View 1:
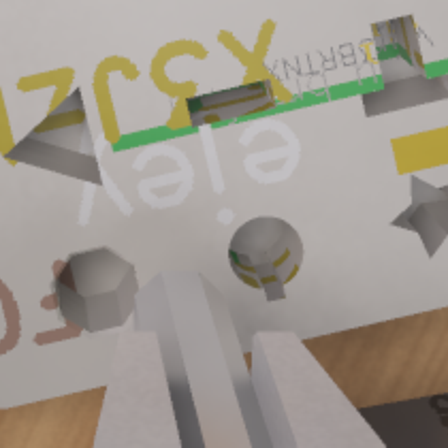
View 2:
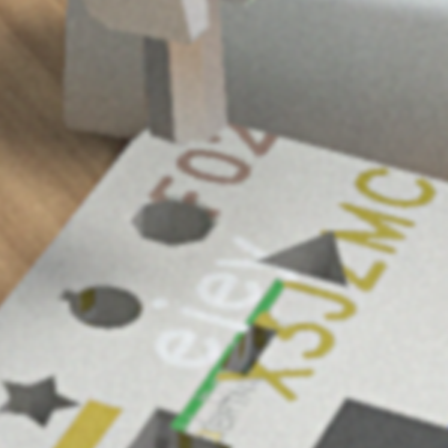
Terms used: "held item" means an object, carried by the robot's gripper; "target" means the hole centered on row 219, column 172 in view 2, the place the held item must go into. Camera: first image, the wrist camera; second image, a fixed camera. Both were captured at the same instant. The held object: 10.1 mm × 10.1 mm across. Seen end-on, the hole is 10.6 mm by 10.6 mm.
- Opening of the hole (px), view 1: [97, 292]
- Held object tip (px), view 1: [178, 311]
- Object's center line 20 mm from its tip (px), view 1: [205, 415]
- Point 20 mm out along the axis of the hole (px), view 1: [111, 361]
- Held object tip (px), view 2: [186, 123]
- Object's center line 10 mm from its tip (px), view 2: [181, 56]
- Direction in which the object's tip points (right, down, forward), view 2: [0.09, 0.93, 0.36]
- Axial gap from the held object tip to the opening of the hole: 22 mm
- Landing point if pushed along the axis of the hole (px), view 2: [180, 263]
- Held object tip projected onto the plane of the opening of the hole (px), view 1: [155, 240]
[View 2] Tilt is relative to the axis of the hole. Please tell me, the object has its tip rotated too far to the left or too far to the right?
Too far to the right.
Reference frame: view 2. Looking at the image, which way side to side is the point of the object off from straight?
Right
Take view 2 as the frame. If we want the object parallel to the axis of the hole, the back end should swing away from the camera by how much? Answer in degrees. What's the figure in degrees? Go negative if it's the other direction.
-3
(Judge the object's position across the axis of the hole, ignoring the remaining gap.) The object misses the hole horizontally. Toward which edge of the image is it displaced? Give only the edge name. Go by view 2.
right
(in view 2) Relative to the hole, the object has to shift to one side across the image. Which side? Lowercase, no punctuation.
left
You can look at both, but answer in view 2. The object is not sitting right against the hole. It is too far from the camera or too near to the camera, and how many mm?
Too near to the camera, by 10 mm.
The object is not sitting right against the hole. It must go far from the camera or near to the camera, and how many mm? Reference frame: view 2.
Far from the camera, by 10 mm.
